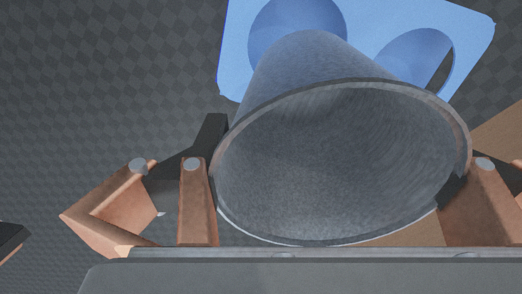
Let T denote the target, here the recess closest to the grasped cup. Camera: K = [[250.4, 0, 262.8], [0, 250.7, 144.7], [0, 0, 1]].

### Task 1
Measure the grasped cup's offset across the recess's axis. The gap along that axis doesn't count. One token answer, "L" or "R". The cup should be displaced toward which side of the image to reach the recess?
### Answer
R
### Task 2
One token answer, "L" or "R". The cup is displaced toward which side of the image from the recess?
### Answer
L
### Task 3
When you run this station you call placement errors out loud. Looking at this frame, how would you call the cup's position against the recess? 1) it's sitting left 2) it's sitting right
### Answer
1
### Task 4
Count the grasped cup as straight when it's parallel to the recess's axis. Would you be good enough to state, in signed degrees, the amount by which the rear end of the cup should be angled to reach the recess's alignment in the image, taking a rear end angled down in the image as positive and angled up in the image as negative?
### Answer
-8°
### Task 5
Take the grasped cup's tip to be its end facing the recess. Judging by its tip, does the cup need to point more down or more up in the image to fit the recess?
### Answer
down
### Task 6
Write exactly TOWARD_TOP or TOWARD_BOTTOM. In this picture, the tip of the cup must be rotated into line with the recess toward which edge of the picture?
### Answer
TOWARD_BOTTOM
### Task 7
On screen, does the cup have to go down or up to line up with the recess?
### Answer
Up
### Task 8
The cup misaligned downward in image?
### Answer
Yes
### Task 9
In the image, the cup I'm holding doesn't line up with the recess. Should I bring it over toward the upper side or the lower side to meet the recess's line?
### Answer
upper
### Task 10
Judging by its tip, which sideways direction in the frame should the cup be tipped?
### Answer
Left
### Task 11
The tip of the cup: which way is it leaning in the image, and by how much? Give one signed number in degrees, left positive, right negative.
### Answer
-5°
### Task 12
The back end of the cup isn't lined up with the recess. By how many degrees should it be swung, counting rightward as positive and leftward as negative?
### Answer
+5°
